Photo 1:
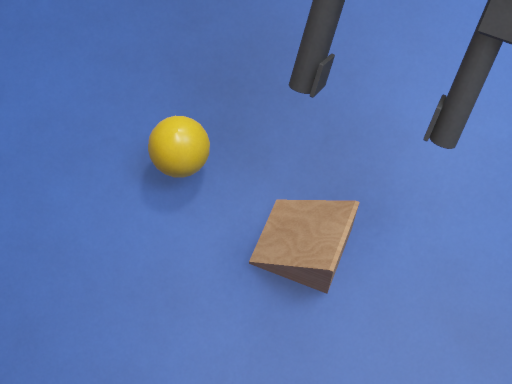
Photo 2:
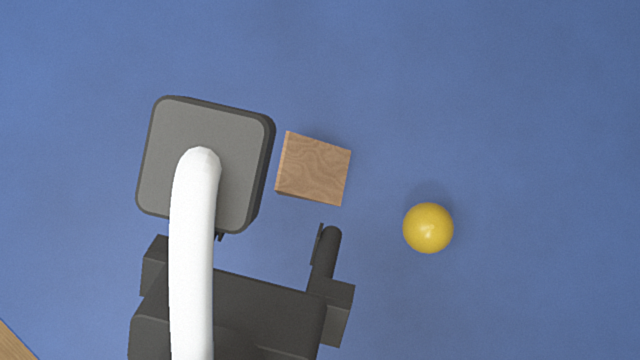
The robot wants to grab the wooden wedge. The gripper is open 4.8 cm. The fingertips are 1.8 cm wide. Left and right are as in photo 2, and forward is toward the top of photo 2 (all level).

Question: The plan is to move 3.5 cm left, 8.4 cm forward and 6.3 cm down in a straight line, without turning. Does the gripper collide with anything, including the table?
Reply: Yes
